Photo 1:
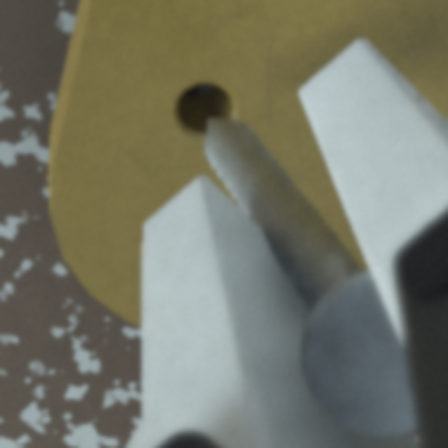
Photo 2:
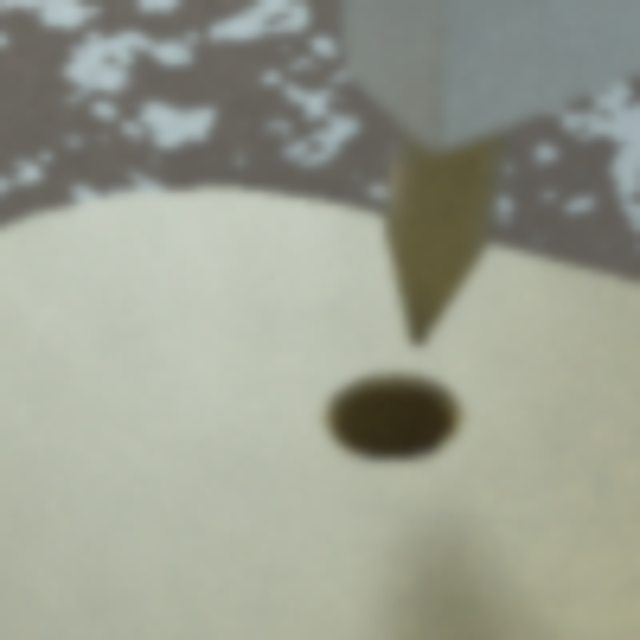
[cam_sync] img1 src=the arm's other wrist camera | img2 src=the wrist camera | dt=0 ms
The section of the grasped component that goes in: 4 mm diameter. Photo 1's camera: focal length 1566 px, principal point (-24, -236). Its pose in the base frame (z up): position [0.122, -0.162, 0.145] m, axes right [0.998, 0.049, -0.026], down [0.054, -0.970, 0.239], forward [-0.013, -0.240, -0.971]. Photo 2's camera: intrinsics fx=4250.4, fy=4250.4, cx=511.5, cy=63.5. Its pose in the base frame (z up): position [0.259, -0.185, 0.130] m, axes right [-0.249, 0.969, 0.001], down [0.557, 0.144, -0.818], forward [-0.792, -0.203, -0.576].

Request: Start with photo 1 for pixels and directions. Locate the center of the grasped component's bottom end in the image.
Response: (212, 121)

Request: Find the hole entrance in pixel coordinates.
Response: (205, 110)

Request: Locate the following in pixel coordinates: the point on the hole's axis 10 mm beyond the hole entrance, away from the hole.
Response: (221, 170)

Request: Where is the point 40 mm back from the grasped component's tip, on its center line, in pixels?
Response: (381, 349)

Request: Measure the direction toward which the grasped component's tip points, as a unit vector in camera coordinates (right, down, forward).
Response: [-0.08, -0.08, 0.99]

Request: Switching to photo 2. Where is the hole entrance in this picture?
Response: (393, 416)

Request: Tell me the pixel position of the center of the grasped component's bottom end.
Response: (417, 341)

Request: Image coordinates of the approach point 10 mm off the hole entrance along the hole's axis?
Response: (389, 204)

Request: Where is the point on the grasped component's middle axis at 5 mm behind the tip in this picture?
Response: (434, 247)

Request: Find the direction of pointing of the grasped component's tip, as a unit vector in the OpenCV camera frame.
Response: [-0.13, 0.73, 0.67]

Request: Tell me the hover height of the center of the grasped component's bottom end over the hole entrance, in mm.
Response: 4 mm

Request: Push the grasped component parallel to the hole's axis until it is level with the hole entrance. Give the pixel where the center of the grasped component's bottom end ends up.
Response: (418, 421)

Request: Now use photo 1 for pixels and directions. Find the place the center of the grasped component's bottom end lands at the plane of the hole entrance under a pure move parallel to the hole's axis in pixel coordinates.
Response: (206, 99)

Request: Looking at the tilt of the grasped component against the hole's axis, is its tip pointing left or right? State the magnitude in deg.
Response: Left, 8 deg

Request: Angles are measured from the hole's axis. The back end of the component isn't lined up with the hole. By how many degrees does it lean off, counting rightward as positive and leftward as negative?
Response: +8°

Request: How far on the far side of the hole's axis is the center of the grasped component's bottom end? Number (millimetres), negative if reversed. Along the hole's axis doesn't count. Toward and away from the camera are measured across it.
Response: -1

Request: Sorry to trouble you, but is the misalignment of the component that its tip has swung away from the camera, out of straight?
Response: Yes

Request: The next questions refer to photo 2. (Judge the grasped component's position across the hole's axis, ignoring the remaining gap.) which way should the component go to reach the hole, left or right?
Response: left

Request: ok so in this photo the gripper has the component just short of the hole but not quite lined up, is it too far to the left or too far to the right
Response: too far to the right

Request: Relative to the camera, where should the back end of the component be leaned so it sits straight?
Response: Away from the camera

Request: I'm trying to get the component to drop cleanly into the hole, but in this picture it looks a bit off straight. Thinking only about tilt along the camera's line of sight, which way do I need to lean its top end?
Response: Away from the camera
